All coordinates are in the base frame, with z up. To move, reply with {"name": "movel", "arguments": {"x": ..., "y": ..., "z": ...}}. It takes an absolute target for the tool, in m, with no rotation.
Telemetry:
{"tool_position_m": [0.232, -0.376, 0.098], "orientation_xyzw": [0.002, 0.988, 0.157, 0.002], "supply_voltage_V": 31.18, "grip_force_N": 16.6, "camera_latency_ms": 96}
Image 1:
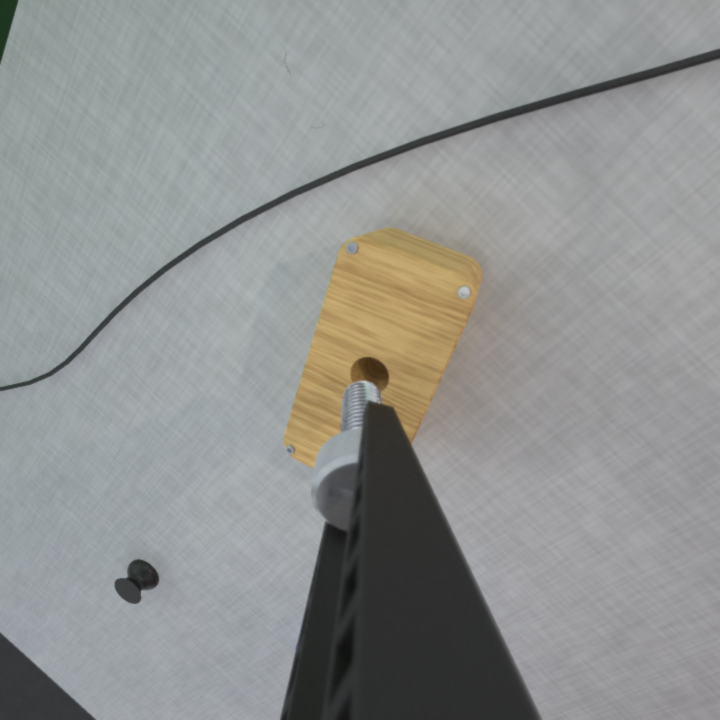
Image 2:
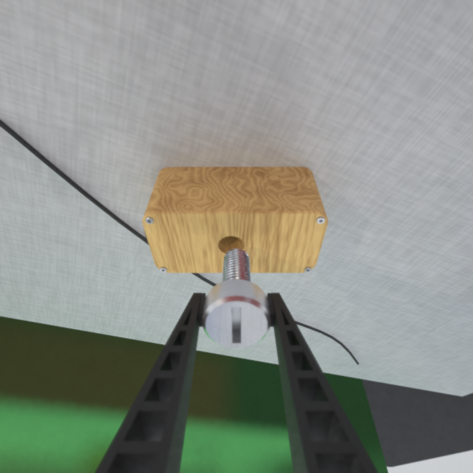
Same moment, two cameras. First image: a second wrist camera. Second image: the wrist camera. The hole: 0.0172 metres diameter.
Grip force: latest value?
16.6 N

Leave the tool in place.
{"name": "movel", "arguments": {"x": 0.232, "y": -0.376, "z": 0.098}}

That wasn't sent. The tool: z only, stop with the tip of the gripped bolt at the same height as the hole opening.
{"name": "movel", "arguments": {"x": 0.232, "y": -0.376, "z": 0.085}}
